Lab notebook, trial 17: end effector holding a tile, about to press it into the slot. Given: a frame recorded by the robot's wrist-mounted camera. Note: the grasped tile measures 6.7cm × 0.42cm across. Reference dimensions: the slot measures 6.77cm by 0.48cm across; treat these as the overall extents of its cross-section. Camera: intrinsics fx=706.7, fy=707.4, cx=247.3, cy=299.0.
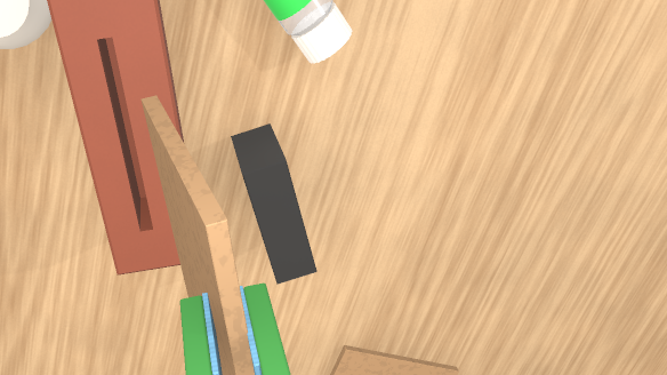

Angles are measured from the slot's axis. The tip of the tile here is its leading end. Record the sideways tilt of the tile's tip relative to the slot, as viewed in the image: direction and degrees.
Left, 9°
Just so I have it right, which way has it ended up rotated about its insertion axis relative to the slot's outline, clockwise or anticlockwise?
Anticlockwise
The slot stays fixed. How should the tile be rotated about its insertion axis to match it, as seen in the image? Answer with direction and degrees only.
clockwise 2 degrees
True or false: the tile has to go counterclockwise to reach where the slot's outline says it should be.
False.
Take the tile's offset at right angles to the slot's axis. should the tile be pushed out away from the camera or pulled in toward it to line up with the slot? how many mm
pulled in toward the camera, 3.0 mm
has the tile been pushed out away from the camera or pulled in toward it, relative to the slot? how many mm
pushed out away from the camera, 3.0 mm
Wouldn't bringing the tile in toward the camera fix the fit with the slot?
Yes
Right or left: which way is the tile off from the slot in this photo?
It's off to the right.
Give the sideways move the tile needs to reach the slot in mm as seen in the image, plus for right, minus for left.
-14.1 mm
